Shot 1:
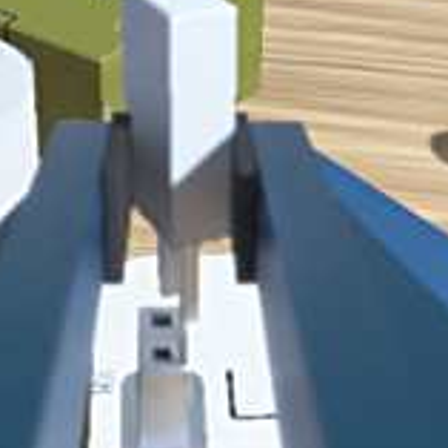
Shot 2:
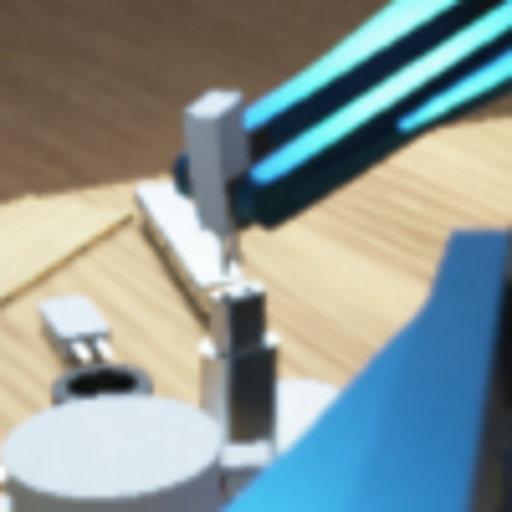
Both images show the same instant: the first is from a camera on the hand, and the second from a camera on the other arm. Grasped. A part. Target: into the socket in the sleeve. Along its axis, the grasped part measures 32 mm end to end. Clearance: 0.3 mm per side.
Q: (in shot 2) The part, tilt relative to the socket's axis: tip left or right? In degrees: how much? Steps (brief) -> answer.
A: Tip at (231, 270)
30 mm back along its center line: (214, 116)
If it were straight, that would be at (227, 112)
The difference has a component of 13.1 px left
At about 5.82 px/mm, that's 13.1 / 5.82 = 2.3 mm
Its top leans asin(2.3 / 30) = 4° that way, so its tip points right
Answer: Right, 4°
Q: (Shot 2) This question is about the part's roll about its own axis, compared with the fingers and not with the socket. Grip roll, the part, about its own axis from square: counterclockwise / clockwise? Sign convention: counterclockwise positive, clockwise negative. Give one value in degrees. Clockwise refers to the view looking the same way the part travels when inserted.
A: 25
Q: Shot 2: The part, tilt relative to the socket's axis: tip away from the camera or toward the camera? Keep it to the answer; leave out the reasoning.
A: Away
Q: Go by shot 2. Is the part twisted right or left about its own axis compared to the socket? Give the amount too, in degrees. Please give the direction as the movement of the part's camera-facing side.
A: Right, 23°
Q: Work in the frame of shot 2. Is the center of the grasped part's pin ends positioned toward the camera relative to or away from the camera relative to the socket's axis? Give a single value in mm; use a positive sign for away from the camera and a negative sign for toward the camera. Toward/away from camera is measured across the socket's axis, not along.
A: 1.3
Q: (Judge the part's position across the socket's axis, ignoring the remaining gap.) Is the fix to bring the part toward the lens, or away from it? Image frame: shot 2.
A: Toward the lens, 1.3 mm.
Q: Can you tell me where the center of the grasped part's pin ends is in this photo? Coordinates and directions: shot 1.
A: (178, 306)
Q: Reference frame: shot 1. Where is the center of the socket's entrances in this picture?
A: (162, 335)
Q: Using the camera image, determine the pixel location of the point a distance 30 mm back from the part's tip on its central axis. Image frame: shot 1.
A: (176, 17)
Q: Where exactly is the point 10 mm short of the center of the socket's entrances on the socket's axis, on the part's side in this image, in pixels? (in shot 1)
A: (161, 253)
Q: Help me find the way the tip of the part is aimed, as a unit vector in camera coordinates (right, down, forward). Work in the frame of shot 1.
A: [0.00, 0.89, 0.46]
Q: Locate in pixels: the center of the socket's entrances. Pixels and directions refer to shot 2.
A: (237, 290)
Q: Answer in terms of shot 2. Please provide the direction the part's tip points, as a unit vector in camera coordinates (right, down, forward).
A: [-0.01, 0.88, 0.47]
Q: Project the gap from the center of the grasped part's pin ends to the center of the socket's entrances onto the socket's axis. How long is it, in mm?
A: 3.7 mm
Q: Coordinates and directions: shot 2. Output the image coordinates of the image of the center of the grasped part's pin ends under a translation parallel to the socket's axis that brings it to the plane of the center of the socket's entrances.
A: (232, 288)
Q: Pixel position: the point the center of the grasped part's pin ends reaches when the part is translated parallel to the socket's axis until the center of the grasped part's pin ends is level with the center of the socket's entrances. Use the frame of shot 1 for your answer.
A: (178, 335)
